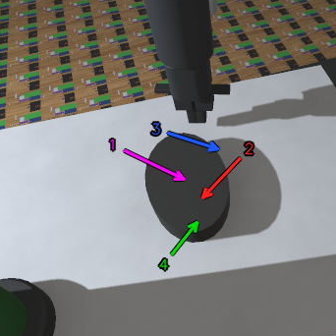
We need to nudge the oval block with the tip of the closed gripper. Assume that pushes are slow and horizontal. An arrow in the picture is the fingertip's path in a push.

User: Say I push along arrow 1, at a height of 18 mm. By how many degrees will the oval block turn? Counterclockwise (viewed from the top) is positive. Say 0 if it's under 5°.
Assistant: 0
